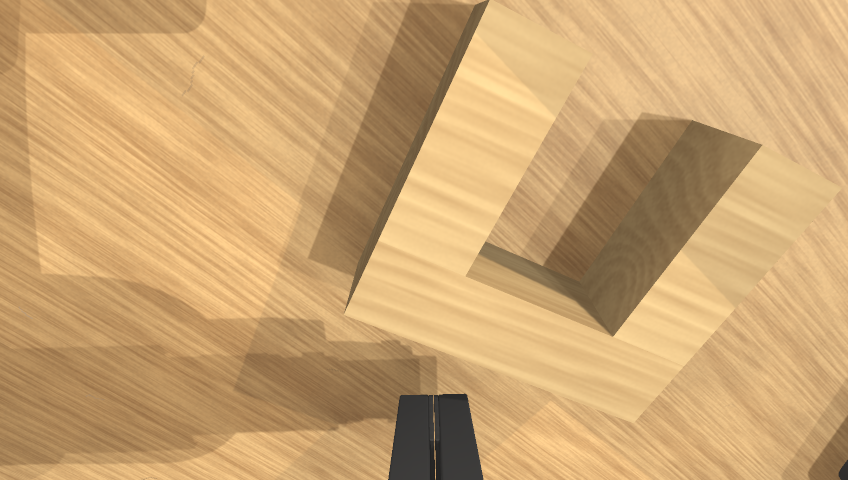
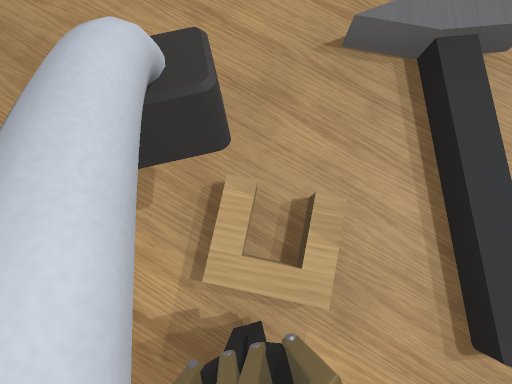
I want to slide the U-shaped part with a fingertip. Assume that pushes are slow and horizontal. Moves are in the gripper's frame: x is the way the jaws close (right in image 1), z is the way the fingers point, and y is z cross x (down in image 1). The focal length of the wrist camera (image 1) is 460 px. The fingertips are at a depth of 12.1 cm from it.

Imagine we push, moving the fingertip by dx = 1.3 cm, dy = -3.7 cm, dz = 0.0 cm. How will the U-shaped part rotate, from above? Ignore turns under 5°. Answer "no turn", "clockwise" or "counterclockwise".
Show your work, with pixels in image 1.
The push goes from (434, 426) to (486, 305).
In image 1, it goes mostly up.
The center of mass is at (548, 249). Projected to the push's height, it's at (551, 254).
The push's line passes left of the center of mass.
Pushing up, left of the center of mass, turns it clockwise.
Answer: clockwise

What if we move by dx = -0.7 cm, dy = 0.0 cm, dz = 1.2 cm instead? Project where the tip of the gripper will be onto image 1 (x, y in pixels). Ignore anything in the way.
(409, 393)

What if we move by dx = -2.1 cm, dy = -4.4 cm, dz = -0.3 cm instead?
(332, 291)

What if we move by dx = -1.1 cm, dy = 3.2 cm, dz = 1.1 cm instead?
(399, 473)

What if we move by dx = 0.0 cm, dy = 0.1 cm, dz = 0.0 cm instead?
(434, 429)
